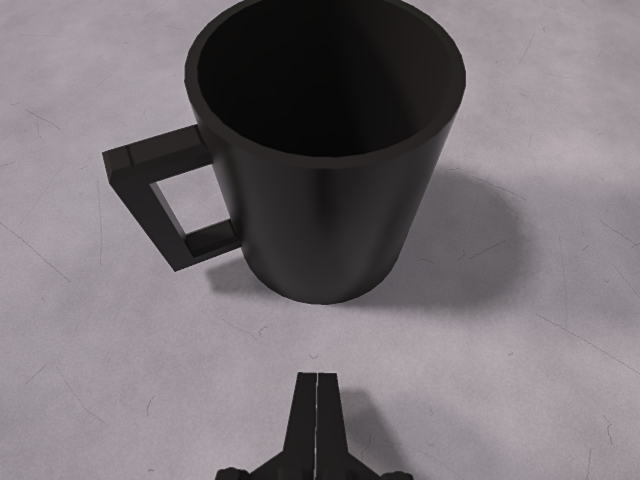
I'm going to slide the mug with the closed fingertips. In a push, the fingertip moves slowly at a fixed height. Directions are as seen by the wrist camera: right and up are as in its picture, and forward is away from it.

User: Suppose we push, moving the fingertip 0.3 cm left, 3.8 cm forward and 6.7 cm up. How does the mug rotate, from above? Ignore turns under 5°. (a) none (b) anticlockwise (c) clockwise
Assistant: a
